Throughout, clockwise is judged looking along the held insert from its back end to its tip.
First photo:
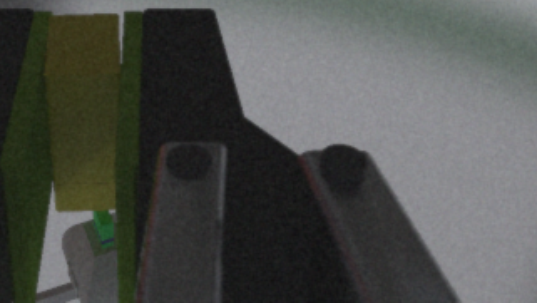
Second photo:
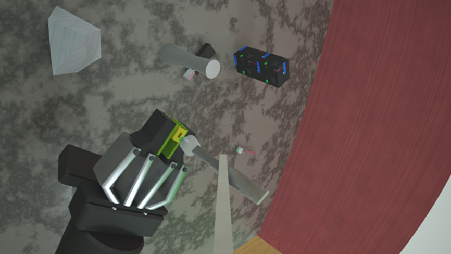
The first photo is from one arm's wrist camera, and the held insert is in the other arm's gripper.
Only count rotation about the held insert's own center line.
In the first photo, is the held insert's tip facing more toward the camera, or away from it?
Toward

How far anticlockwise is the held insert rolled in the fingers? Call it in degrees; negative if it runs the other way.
25
